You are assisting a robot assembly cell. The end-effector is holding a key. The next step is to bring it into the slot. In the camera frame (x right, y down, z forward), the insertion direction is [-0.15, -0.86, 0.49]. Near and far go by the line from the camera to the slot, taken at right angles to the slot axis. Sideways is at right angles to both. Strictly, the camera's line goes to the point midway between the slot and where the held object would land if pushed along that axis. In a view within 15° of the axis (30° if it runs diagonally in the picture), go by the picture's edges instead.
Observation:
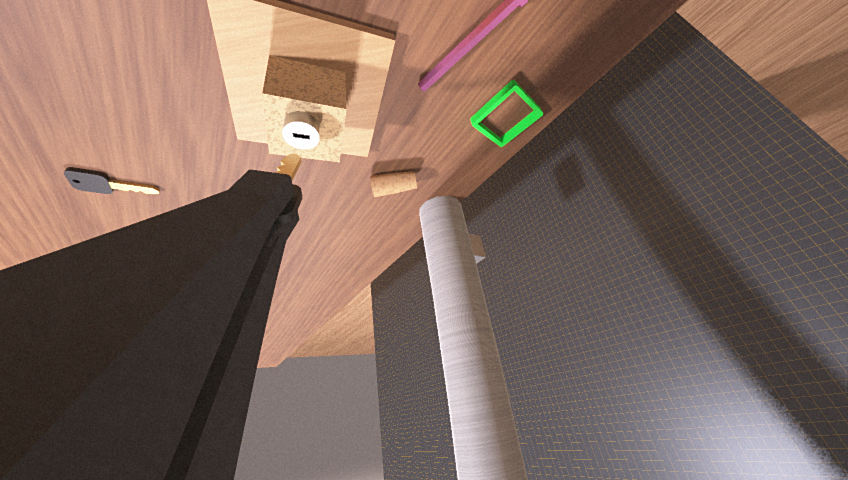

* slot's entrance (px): (301, 136)
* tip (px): (294, 156)
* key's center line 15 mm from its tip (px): (285, 171)
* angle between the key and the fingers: 7°
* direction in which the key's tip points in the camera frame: [-0.07, -0.67, 0.74]
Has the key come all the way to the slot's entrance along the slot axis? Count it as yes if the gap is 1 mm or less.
no
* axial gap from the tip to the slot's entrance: 17.3 mm
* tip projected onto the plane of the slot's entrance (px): (296, 131)
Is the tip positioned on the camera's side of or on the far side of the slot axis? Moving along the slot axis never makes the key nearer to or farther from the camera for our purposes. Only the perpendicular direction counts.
camera's side
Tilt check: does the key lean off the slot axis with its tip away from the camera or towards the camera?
away
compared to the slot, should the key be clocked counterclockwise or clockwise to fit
clockwise
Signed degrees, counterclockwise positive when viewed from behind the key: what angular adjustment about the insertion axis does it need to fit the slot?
-10
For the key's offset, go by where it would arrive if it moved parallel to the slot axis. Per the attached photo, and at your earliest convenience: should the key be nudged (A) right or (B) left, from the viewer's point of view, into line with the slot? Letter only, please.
A
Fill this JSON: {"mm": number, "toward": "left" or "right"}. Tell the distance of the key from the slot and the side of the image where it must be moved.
{"mm": 2.6, "toward": "right"}
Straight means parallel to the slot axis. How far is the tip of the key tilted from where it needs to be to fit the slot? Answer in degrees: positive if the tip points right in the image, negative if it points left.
+11°
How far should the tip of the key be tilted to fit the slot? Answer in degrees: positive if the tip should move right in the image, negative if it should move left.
-11°
